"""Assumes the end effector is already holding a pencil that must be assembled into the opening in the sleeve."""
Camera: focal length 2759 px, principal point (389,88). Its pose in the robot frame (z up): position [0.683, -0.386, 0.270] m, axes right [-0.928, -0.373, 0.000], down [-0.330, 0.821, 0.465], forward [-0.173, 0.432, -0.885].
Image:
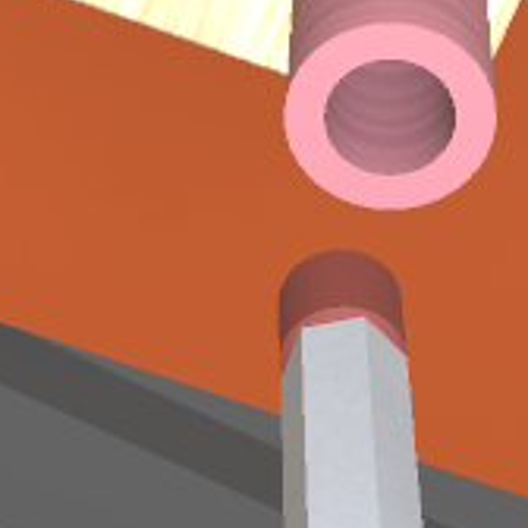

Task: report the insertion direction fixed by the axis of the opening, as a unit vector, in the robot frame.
[0.00, 0.00, -1.00]

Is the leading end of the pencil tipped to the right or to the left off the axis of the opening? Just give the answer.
left

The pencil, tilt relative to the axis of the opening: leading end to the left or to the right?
left

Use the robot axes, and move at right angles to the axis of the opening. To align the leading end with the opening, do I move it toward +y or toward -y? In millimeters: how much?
-y, 11.2 mm

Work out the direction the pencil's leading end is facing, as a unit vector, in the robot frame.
[0.04, 0.02, -1.00]

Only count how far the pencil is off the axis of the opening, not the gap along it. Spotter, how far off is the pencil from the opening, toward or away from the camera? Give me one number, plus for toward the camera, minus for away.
-10.5 mm

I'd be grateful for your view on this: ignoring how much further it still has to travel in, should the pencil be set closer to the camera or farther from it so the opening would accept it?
closer

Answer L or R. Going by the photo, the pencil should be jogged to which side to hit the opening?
R

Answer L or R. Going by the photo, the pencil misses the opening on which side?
L

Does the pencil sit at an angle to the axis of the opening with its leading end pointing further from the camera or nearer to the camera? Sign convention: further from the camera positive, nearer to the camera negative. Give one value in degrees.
0
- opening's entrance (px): (390,118)
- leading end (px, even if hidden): (339,296)
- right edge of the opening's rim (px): (456,119)
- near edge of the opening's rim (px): (391,59)
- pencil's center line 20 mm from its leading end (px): (347,438)
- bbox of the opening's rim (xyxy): [324, 59, 456, 175]
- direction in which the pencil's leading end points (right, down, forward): [-0.05, -0.47, 0.88]
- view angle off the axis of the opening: 28°
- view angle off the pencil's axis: 32°
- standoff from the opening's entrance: 11.1 mm
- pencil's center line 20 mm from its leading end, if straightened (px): (335,438)
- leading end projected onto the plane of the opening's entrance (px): (341,226)
